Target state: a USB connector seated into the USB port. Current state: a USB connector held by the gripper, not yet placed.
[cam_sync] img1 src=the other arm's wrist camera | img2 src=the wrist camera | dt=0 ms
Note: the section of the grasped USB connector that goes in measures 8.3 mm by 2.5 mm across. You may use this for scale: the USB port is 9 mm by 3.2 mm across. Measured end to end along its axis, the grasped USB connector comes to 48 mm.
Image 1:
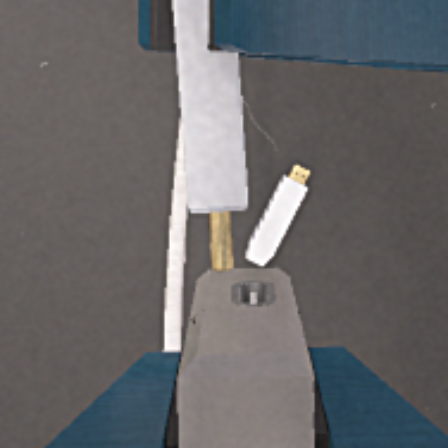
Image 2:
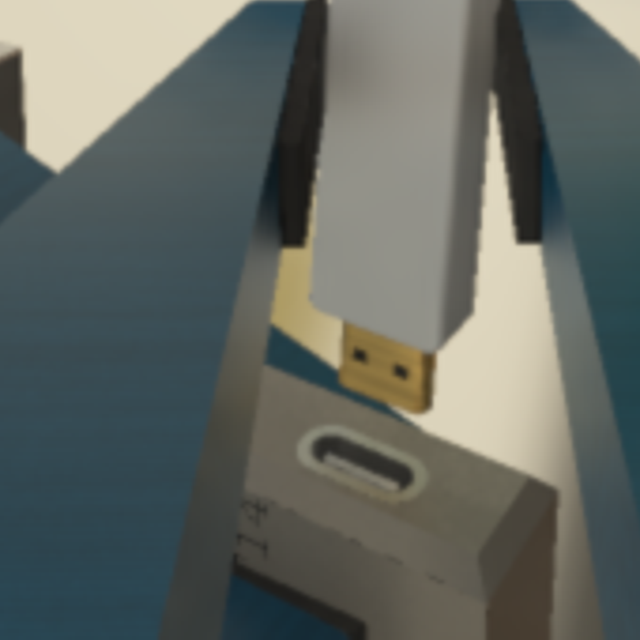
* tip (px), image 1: [222, 263]
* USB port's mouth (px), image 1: [253, 293]
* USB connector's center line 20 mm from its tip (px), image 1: [210, 92]
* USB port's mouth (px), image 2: [361, 462]
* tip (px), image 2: [385, 393]
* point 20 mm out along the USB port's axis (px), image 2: [367, 224]
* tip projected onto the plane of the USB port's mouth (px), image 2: [383, 434]
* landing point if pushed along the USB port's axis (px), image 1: [223, 294]
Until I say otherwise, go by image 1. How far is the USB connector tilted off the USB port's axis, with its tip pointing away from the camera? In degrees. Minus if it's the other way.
-1
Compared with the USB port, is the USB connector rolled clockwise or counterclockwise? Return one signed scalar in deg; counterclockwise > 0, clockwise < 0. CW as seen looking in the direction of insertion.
2
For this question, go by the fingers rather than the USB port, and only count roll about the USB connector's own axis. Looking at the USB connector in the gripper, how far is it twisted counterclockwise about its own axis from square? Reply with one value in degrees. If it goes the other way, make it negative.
-29
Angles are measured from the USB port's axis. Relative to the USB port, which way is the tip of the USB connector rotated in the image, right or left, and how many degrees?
Right, 3 degrees
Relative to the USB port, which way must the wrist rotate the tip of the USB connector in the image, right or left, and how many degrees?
Left, 3 degrees
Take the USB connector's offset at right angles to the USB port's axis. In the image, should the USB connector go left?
No
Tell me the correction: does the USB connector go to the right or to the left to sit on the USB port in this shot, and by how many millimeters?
To the right, 3.5 millimeters
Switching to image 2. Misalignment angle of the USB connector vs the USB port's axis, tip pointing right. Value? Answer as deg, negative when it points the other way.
-2
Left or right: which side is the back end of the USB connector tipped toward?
Right
